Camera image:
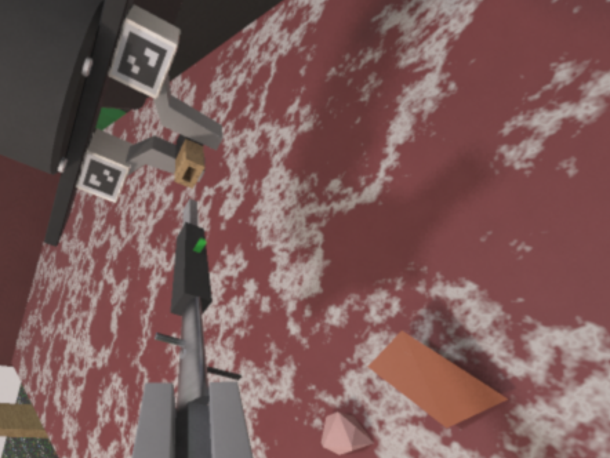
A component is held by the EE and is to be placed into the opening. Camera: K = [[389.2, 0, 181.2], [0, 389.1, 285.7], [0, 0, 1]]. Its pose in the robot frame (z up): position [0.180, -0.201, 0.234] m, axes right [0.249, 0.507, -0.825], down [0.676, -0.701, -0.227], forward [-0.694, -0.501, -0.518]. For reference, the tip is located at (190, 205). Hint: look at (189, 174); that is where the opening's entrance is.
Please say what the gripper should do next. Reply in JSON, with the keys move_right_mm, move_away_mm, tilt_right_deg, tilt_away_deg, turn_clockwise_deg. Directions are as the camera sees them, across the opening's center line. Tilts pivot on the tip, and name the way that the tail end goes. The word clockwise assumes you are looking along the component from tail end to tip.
{"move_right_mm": -0.1, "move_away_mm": 0.2, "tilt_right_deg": 0, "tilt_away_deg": 0, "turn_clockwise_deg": 0}
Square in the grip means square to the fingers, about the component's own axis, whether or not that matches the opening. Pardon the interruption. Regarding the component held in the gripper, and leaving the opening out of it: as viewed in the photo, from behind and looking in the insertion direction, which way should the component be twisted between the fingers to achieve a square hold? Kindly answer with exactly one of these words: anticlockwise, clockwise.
anticlockwise
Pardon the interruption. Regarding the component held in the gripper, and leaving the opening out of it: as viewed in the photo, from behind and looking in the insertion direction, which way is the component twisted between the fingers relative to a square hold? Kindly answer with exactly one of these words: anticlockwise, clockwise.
clockwise
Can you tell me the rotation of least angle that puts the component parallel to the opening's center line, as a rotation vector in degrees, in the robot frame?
[0, 0, 0]
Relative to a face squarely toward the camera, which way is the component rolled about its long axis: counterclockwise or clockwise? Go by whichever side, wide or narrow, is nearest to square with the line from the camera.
clockwise
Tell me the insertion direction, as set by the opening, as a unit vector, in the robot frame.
[-0.97, 0.17, -0.20]
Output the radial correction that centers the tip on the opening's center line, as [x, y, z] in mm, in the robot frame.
[0.0, -0.2, 0.0]
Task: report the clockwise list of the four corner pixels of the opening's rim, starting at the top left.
(188, 165), (197, 169), (190, 182), (181, 179)
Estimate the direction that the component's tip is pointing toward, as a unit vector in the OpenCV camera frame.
[0.01, -0.73, 0.69]
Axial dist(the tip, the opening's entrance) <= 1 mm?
no
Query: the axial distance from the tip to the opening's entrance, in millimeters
18.6
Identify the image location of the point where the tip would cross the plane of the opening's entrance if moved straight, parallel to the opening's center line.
(189, 173)
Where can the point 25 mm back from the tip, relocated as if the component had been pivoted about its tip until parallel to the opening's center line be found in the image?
(190, 261)
